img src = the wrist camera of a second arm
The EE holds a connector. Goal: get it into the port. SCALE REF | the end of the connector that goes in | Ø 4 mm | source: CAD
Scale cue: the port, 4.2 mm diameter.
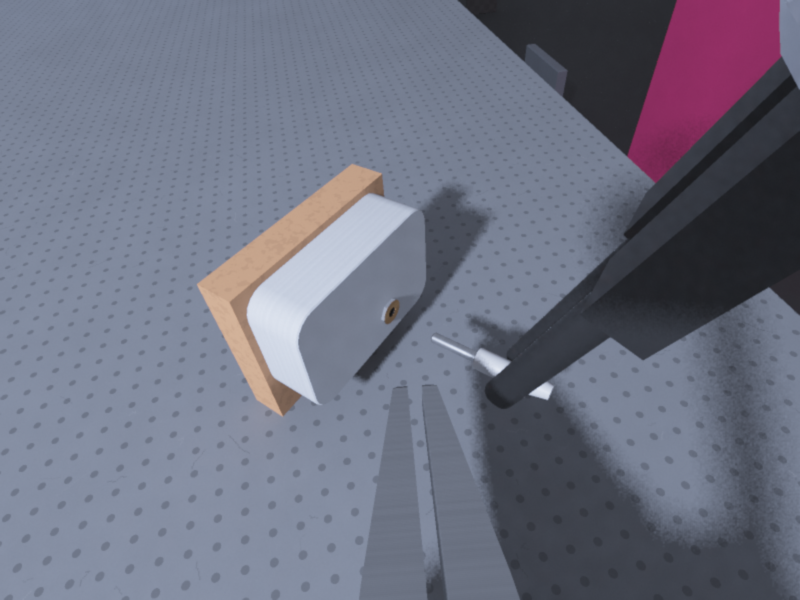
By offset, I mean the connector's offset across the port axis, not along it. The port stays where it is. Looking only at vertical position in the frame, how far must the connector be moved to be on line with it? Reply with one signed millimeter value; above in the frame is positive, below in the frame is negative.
+2 mm
